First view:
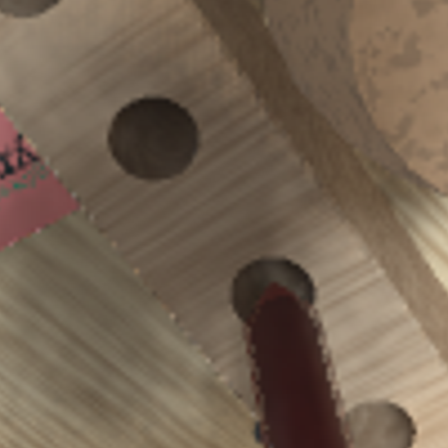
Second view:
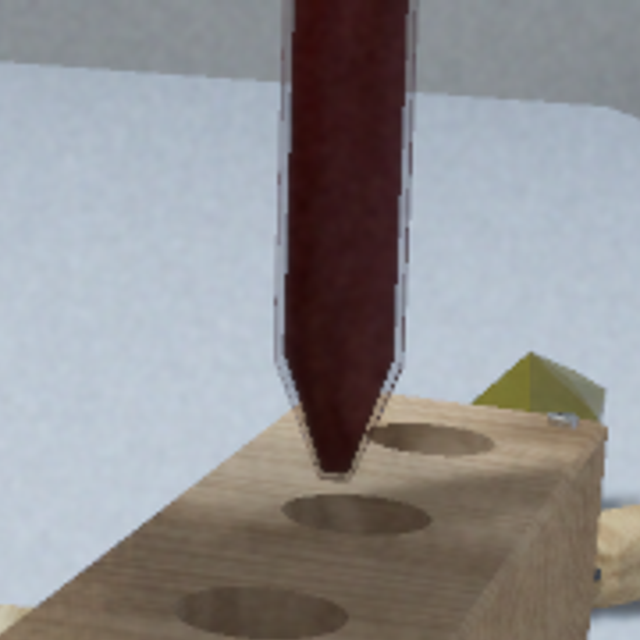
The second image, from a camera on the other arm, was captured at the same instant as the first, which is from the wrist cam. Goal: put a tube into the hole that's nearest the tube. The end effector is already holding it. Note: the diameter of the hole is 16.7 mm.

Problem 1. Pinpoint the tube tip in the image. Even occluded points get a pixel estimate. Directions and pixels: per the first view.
(274, 290)
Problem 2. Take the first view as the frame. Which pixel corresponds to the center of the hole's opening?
(272, 295)
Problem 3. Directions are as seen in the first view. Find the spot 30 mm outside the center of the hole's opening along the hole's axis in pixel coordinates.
(269, 375)
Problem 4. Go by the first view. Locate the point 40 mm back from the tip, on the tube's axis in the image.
(303, 424)
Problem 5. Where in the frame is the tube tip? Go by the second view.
(334, 479)
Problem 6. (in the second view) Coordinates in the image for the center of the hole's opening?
(356, 514)
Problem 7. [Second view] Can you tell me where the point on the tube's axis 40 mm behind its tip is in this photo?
(347, 103)
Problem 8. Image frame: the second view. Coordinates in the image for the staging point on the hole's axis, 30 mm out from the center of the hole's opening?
(371, 243)
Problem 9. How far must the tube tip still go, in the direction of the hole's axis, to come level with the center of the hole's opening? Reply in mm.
4.3 mm
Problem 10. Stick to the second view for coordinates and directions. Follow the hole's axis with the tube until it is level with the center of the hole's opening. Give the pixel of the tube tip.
(332, 517)
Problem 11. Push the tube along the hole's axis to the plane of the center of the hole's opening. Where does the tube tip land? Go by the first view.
(275, 280)
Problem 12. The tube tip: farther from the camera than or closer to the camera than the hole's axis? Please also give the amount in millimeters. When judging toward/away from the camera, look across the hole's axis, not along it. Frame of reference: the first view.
Closer, 3.2 mm
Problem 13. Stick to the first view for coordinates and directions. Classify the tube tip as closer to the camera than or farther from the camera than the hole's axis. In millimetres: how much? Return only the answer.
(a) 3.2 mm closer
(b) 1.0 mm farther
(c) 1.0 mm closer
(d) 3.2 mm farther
a
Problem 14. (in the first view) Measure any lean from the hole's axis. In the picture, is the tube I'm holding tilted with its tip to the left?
Yes
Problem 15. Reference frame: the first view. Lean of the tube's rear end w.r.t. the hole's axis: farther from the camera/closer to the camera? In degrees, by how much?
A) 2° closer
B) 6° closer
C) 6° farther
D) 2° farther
C
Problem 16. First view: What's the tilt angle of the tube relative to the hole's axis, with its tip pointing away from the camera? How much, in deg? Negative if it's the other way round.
-6
